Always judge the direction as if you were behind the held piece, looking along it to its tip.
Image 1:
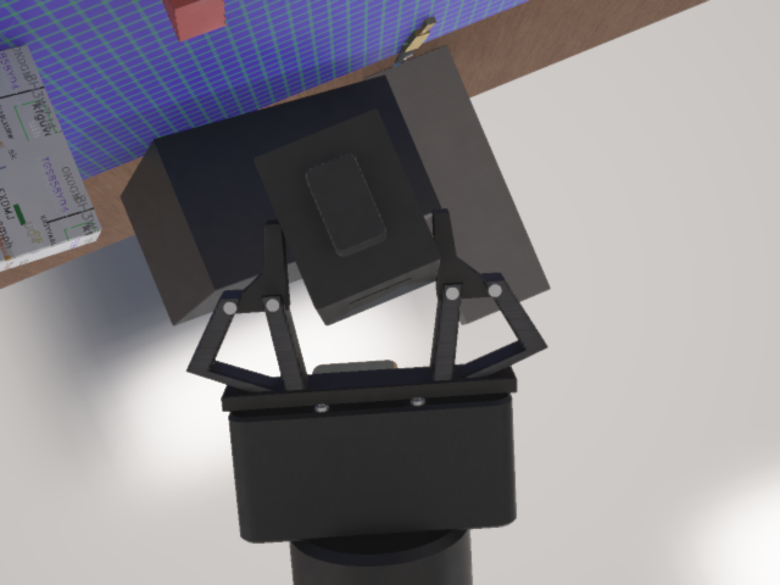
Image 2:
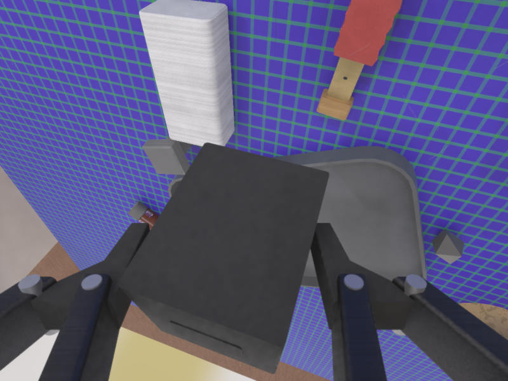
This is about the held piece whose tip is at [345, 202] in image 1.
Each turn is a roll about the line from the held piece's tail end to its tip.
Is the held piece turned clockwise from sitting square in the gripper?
yes
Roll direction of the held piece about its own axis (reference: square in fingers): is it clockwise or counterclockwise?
clockwise
